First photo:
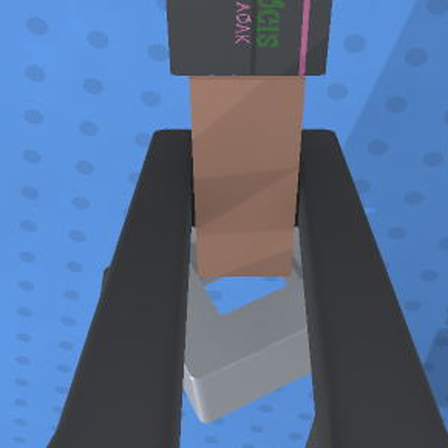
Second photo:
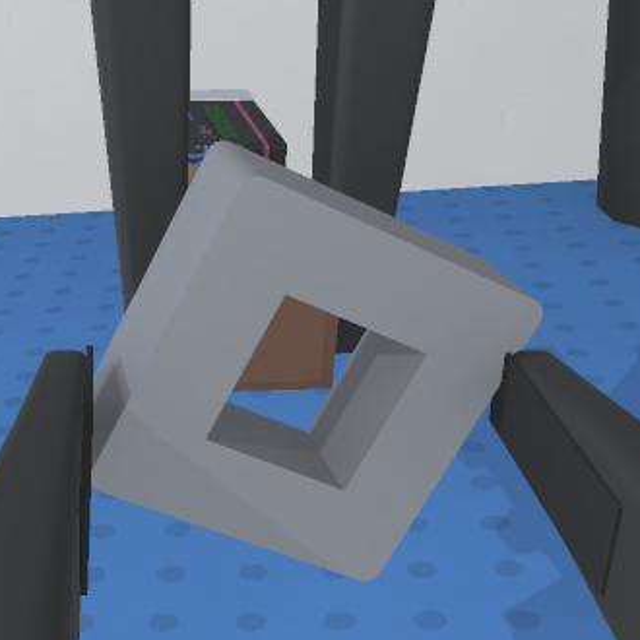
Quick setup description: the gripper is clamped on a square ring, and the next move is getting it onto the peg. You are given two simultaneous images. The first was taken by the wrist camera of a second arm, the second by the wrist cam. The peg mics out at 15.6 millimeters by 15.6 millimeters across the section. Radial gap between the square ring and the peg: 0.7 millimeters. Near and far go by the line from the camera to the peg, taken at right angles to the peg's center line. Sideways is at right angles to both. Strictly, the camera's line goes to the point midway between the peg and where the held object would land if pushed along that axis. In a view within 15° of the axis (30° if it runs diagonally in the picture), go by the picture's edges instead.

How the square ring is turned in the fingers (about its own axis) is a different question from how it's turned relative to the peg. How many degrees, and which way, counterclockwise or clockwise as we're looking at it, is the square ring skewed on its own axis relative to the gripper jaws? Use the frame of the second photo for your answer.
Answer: 26 degrees clockwise

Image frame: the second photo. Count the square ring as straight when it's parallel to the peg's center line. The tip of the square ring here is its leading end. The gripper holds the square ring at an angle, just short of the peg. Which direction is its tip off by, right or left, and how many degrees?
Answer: Left, 5 degrees

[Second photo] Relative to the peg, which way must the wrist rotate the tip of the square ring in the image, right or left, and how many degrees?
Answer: Right, 5 degrees

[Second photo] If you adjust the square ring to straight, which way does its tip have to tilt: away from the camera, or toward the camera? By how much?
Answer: Away from the camera, 2 degrees

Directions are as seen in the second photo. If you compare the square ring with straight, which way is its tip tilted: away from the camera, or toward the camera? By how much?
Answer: Toward the camera, 2 degrees

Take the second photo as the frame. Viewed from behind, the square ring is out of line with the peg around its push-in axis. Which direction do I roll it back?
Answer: Counterclockwise

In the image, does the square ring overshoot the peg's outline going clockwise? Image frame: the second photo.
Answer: Yes.

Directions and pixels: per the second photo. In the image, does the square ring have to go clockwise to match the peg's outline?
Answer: No.
